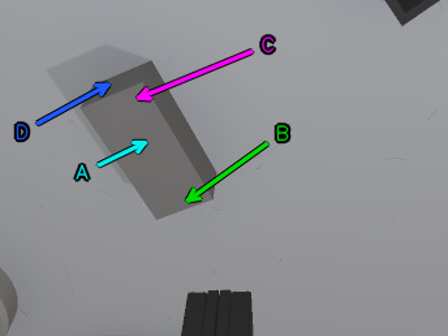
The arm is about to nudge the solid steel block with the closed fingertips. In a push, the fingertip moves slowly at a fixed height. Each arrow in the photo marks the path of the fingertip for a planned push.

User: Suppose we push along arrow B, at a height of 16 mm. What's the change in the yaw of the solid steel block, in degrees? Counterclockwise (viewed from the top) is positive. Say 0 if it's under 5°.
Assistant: -25

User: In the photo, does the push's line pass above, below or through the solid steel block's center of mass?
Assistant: Below it

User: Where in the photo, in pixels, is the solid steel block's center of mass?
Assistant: (154, 143)

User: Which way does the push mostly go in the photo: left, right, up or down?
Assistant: left
